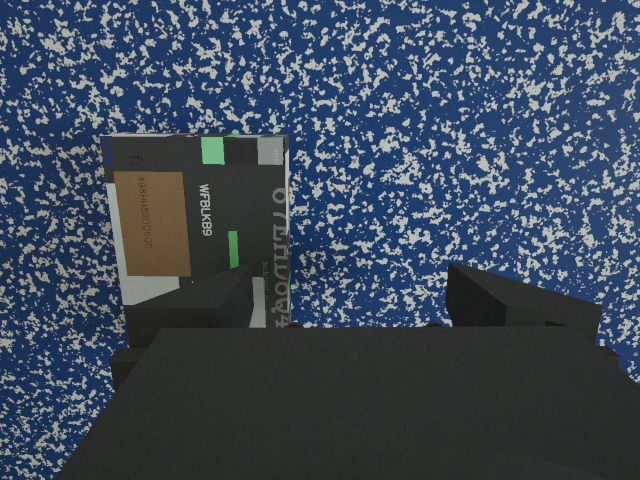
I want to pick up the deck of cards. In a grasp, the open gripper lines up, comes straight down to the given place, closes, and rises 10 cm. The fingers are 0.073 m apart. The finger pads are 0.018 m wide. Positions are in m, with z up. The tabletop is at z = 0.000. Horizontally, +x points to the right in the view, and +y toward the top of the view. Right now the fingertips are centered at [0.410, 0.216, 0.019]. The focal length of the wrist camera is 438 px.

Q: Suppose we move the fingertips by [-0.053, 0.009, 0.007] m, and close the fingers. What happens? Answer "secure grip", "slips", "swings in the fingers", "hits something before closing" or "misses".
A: misses

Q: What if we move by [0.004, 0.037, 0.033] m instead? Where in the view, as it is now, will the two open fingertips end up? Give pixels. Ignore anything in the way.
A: [244, 211] and [506, 209]

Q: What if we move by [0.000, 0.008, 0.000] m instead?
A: [251, 265] and [448, 264]

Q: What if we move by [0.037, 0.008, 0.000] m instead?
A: [350, 266] and [547, 265]
